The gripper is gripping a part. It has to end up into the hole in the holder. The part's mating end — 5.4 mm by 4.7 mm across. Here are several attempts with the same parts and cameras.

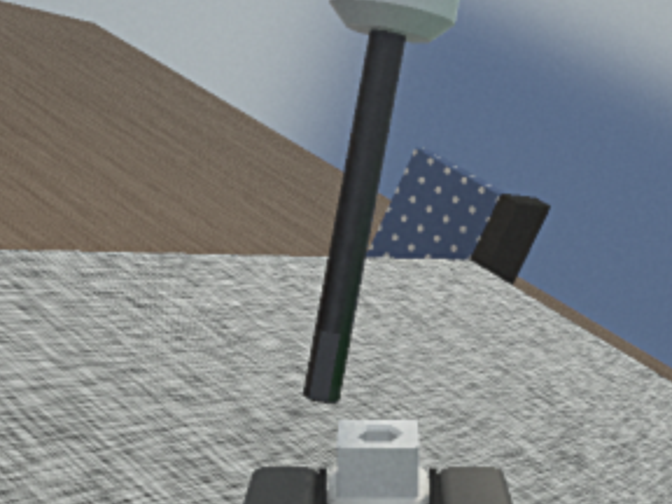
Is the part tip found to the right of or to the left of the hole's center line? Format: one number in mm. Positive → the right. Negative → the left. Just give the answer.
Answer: -8.2
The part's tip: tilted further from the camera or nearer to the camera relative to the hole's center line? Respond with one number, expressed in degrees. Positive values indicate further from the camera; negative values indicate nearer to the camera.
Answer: -11
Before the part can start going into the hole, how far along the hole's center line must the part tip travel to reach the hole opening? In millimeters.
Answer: 5.1 mm

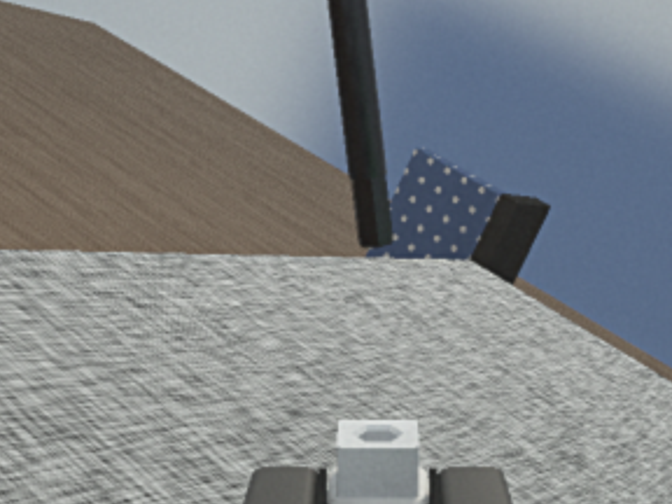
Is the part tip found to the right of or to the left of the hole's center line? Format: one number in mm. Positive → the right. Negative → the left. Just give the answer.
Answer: -0.3
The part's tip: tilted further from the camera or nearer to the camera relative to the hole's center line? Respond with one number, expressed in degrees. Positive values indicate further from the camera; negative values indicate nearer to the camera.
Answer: 0
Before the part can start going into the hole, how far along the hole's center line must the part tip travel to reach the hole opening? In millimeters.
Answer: 27.5 mm

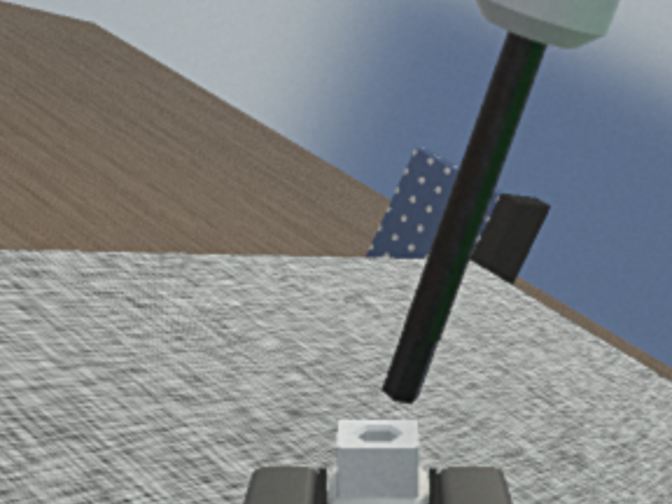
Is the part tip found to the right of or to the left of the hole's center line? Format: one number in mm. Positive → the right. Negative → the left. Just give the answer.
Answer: 3.0
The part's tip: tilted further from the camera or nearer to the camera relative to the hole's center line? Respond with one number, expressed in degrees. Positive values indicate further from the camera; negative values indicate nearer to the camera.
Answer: 6
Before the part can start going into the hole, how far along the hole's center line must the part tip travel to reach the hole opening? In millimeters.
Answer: 7.8 mm

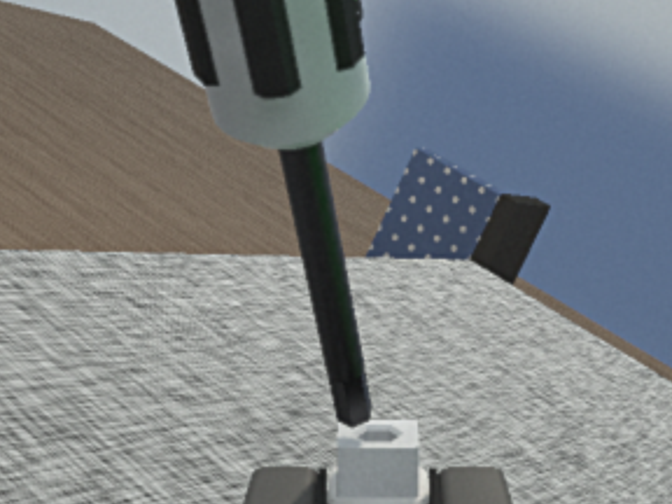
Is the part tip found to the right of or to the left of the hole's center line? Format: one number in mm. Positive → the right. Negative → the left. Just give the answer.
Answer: -3.3
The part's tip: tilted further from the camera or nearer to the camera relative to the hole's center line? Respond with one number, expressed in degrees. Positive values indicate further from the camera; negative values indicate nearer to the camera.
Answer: 29
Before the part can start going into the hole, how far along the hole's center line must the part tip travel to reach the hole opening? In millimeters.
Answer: 2.9 mm

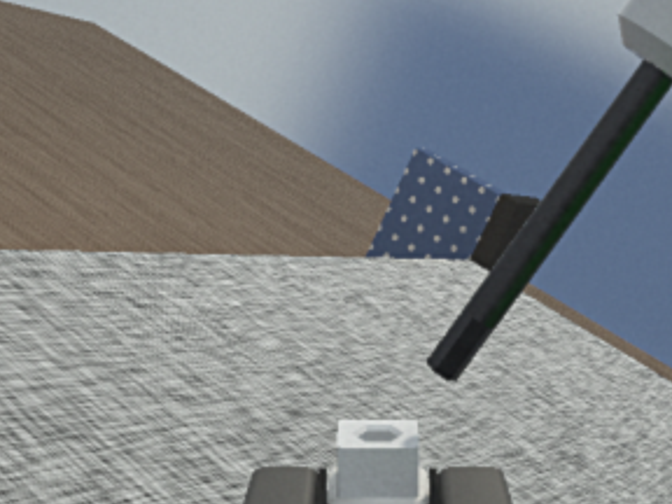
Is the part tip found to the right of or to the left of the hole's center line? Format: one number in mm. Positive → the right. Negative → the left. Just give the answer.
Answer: 8.9
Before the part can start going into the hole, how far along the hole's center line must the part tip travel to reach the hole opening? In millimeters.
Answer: 8.0 mm

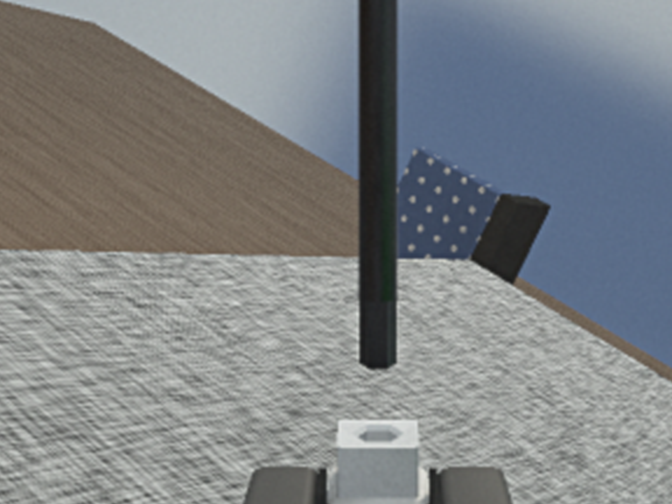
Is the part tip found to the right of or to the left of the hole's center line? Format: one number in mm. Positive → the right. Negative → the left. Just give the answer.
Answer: 0.0
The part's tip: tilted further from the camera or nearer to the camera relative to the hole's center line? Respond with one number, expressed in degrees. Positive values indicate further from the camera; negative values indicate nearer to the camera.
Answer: 0
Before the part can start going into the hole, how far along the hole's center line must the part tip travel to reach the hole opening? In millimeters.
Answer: 10.2 mm

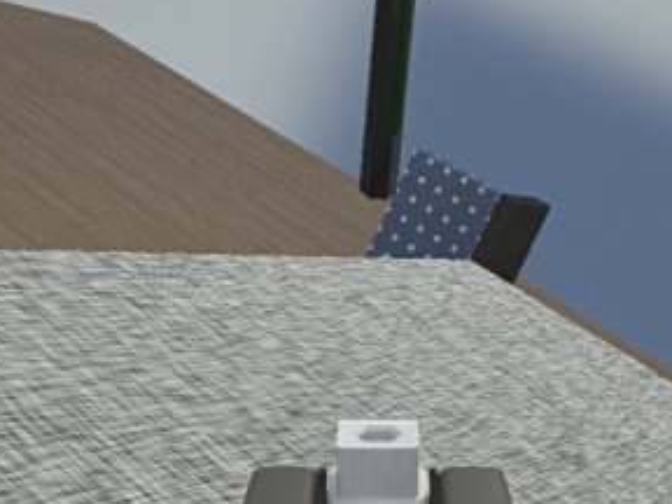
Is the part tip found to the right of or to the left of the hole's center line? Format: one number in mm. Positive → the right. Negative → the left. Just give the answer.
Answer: -0.1
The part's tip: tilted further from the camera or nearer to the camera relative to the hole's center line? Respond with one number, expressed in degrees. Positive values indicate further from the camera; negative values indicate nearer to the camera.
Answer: 14
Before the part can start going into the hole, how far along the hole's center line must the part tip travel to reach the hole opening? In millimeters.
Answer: 34.2 mm

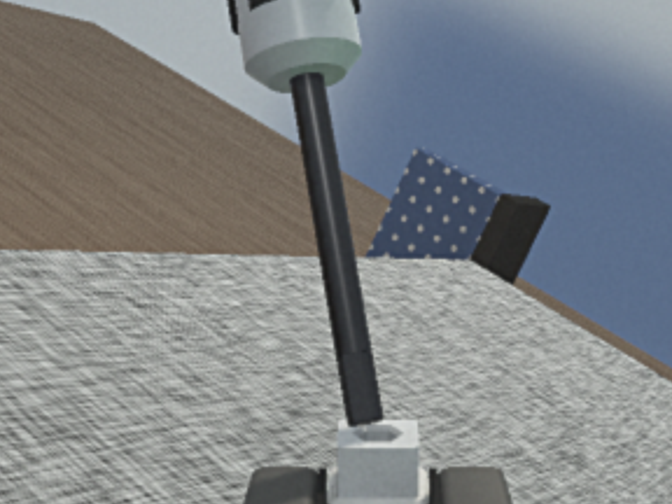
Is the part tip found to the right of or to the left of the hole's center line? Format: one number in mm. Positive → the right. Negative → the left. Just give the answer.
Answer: -1.7
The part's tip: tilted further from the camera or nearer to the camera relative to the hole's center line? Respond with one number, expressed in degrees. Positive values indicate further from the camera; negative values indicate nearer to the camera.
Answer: -26
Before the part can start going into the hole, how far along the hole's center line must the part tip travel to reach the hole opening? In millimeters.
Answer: 1.2 mm
